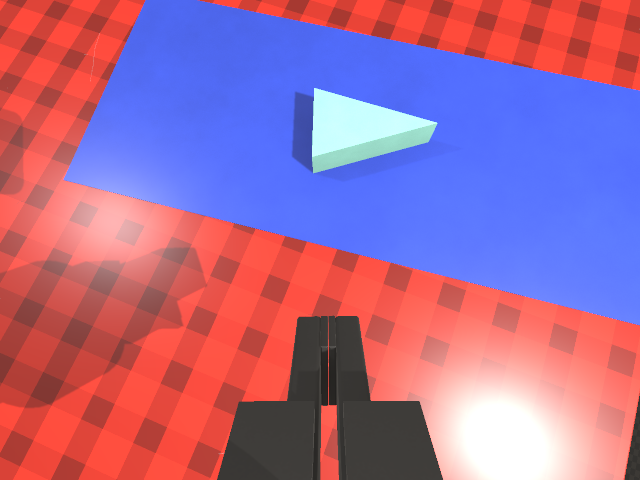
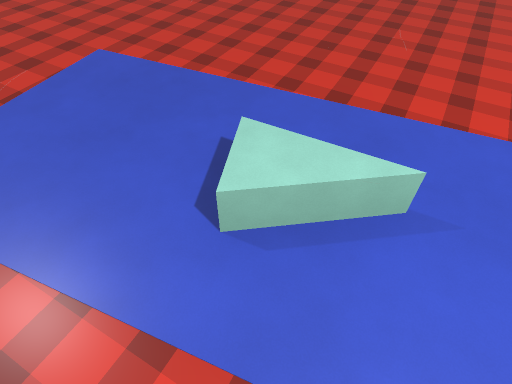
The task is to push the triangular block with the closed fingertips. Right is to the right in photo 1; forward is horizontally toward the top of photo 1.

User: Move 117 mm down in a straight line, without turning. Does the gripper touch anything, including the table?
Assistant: No
